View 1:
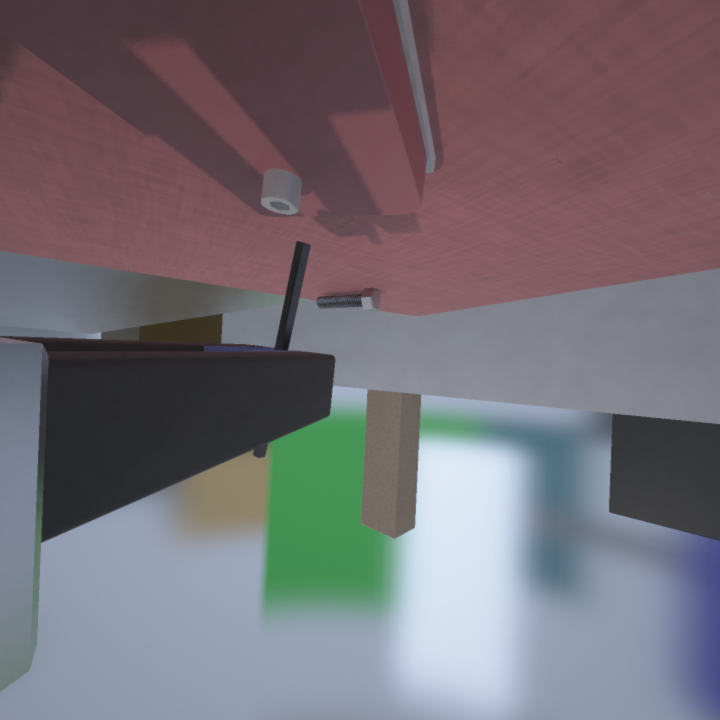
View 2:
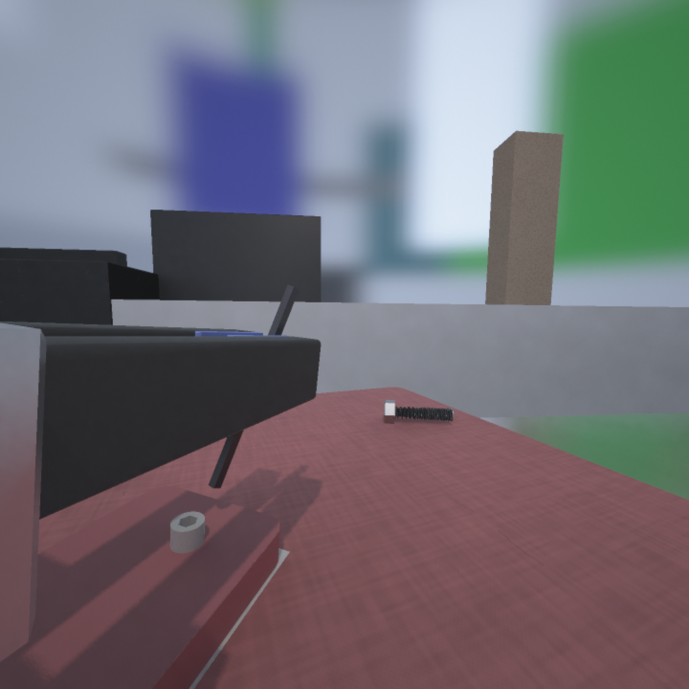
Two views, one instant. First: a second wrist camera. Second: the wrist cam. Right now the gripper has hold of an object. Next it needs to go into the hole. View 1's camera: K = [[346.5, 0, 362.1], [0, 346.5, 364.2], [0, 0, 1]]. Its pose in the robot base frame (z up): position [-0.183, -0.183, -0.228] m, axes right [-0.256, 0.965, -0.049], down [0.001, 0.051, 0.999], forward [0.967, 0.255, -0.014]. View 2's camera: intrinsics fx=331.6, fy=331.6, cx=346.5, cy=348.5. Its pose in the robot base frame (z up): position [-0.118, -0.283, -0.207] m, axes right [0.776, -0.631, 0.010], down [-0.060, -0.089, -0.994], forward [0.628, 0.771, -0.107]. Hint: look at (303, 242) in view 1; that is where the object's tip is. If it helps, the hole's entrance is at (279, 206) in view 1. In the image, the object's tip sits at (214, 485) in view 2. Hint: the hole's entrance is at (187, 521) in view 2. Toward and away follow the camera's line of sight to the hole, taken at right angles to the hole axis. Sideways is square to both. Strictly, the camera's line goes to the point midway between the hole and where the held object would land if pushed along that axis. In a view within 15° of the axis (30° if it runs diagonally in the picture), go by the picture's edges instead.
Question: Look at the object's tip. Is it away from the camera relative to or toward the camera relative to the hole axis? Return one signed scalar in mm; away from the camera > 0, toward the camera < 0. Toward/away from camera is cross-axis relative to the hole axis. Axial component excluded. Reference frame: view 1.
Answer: 10.0
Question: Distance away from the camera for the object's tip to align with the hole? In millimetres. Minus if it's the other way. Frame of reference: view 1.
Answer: -10.0
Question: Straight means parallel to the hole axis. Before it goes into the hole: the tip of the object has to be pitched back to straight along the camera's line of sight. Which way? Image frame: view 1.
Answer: Away from the lens
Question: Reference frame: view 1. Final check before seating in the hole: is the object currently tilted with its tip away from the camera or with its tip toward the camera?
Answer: It is tilted with its tip 18° toward the camera.
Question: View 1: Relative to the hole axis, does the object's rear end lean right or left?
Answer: left
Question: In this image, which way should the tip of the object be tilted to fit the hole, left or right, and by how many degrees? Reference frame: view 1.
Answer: Left, 5 degrees
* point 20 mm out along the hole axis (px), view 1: (270, 286)
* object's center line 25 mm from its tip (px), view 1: (285, 327)
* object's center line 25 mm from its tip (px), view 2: (243, 414)
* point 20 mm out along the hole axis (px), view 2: (189, 456)
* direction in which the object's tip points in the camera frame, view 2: [-0.36, 0.93, -0.02]
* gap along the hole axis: 4.6 mm
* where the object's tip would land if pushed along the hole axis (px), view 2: (214, 498)
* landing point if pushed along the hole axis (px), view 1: (305, 226)
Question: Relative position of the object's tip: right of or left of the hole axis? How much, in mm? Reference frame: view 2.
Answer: 7.4 mm right
